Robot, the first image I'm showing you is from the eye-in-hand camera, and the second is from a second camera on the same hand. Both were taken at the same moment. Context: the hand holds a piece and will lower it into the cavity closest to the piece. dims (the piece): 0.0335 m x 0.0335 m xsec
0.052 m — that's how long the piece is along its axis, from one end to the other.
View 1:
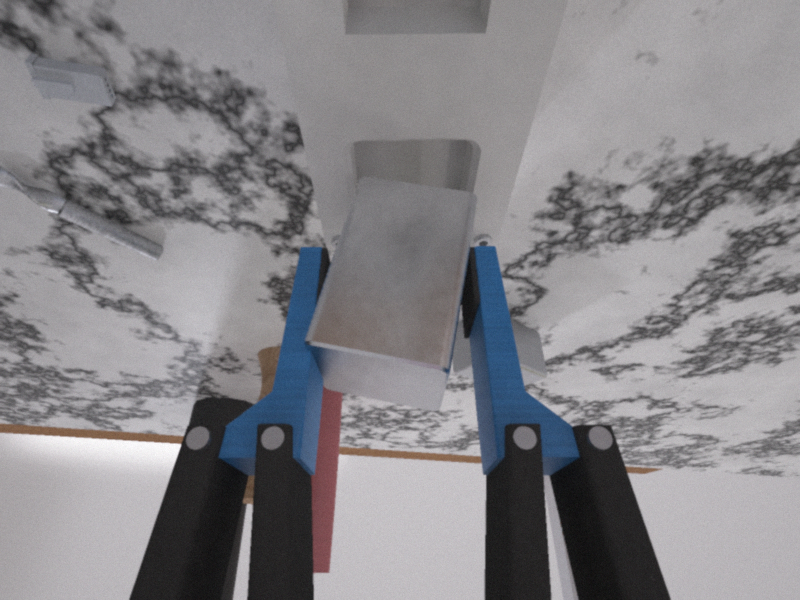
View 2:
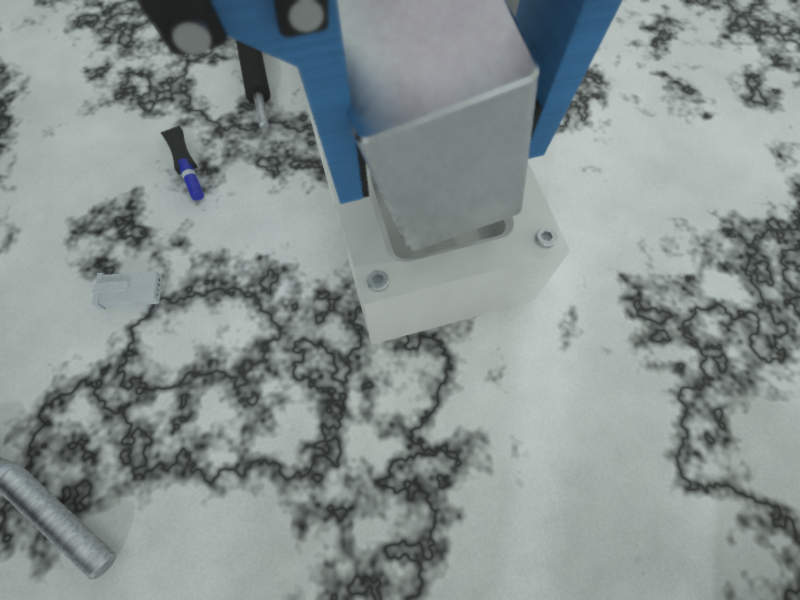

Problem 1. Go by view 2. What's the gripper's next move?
Tilt the piece's back end 10° right and 8° farther from the camera, pivoting on its tip. Shift the piece 2.7 mm left and 2.3 mm farther from the camera. Then push it straight in.
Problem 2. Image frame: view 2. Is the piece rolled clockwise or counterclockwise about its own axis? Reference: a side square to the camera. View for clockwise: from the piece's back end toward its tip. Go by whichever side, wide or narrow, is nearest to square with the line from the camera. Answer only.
Counterclockwise
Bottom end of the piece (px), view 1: (416, 221)
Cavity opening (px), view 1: (410, 191)
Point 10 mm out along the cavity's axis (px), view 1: (411, 215)
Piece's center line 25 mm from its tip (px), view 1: (399, 291)
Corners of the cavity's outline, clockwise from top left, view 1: (348, 145), (475, 144), (460, 228), (358, 229)
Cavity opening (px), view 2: (436, 194)
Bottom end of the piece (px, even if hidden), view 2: (446, 182)
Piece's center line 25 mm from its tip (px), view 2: (436, 128)
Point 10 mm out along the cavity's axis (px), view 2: (438, 174)
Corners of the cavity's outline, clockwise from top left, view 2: (366, 162), (471, 138), (510, 229), (396, 258)
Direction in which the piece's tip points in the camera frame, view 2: [0.19, 0.27, 0.94]
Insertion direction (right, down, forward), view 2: [0.00, 0.38, 0.93]
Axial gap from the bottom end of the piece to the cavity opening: 9.6 mm
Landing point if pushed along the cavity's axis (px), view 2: (443, 202)
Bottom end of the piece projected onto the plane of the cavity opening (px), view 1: (415, 198)
